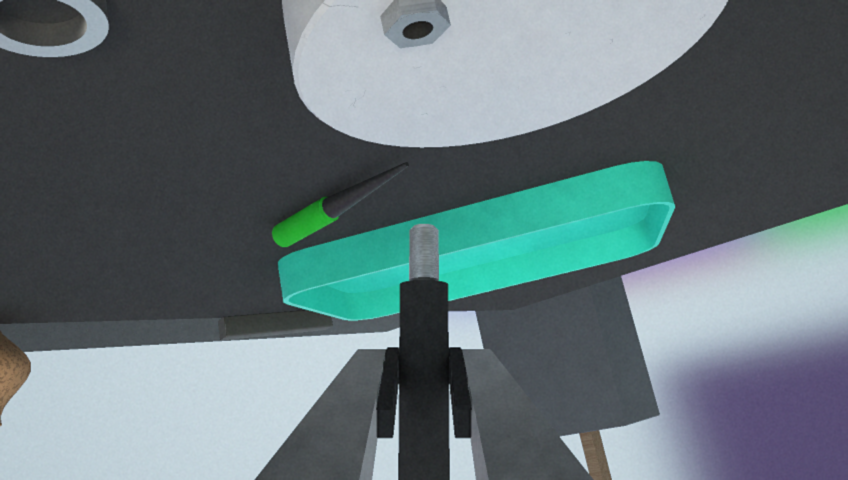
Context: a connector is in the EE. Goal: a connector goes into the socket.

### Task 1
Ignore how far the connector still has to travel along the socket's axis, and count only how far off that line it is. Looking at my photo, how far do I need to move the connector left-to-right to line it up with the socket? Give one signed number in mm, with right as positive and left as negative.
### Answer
+7 mm
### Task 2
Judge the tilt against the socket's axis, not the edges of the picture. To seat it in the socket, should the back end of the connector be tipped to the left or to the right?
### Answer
right
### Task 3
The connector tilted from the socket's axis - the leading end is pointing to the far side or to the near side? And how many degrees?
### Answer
0°
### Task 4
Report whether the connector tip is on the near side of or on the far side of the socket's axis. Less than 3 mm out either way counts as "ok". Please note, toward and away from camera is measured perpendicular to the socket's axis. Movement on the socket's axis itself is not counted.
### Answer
Far side
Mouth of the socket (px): (417, 30)
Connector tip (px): (424, 226)
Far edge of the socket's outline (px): (419, 38)
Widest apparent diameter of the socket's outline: 32 px
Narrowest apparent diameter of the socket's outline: 17 px
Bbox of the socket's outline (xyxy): [402, 20, 433, 39]
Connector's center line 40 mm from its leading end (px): (424, 448)
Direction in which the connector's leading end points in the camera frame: [0.00, -0.97, 0.24]
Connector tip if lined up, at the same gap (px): (457, 208)
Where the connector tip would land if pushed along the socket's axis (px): (388, 55)
